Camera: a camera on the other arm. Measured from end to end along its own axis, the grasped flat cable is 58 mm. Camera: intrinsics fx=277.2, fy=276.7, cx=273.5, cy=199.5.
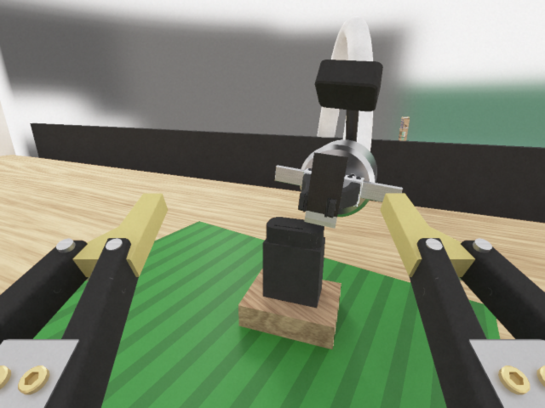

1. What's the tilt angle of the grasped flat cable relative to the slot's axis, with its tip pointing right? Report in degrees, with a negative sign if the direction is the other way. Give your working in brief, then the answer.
Tip at (319, 224)
50 mm back along its center line: (329, 164)
If it were straight, that would be at (323, 164)
The difference has a component of 5.7 px right
At about 1.34 px/mm, that's 5.7 / 1.34 = 4.3 mm
Its rear end leans asin(4.3 / 50) = 5° that way, so its tip points left
So: -5
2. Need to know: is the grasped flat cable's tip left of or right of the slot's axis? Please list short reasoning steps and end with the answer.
Tip at (319, 224), slot at (288, 227)
Gap along the axis ≈ 6.8 mm
Pushed straight in, it lands at (319, 232)
Its miss has a component of 30.8 px right
Scale that way ≈ 1.2 px/mm
Offset = 30.8 / 1.2 = 25.7 mm
So: Right
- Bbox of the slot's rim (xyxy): [273, 224, 303, 229]
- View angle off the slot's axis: 66°
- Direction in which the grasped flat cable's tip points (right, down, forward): [-0.09, 0.94, 0.34]
